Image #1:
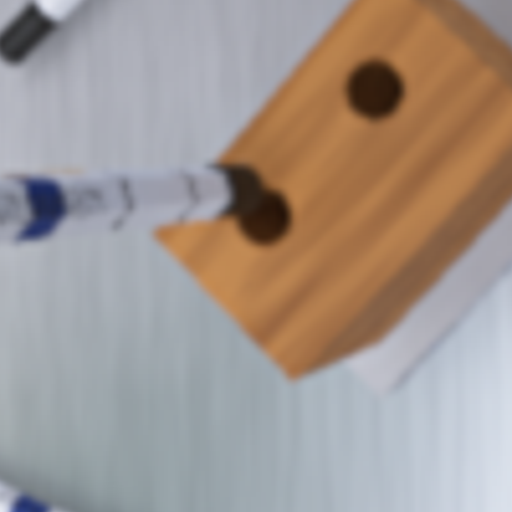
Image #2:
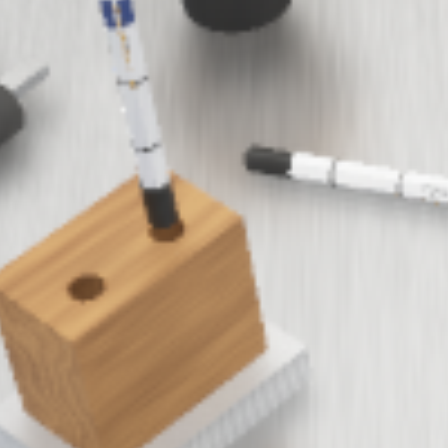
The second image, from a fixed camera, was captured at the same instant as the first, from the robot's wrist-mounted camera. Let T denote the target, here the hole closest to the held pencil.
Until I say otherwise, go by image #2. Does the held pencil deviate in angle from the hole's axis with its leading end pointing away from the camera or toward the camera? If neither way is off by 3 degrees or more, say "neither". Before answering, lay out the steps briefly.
If it were straight, the held pencil would be seen about 47° from end-on
It's seen about 47° from end-on
Its back end leans 47 - 47 = 0°
Answer: neither
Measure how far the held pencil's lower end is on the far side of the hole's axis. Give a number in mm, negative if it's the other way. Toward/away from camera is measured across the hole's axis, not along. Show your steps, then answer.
Image #2: leading end at x=163, y=221, hole at x=166, y=229
Image #1: leading end at x=242, y=189, hole at x=263, y=216
Let g be the gap along the axis, d the offset away from image #2's camera, and s the offset to the right in image #2
s ≈ -0.2 mm
In image #2 it looks 1.9 mm out along the axis: 0.73 g + 0.68 d = 1.9
In image #1 it looks -4.0 mm across the axis (down is positive): 1.0 d + 0.09 s = -4.0
Solving: g = 6.3 mm, d = -4.0 mm
Answer: -4.0
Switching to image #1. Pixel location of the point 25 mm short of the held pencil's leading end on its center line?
x=169, y=195
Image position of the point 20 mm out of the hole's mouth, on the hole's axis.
x=209, y=223
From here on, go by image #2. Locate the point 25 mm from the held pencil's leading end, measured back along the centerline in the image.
x=145, y=138
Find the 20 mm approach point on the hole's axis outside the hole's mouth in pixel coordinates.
x=152, y=164
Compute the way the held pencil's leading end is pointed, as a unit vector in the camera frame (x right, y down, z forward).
[0.00, 0.68, 0.73]
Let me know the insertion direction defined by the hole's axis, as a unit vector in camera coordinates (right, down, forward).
[0.00, 0.68, 0.73]
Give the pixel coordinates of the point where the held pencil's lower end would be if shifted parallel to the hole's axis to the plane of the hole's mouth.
x=168, y=241
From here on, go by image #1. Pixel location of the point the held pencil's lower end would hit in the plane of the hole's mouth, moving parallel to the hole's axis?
x=258, y=188
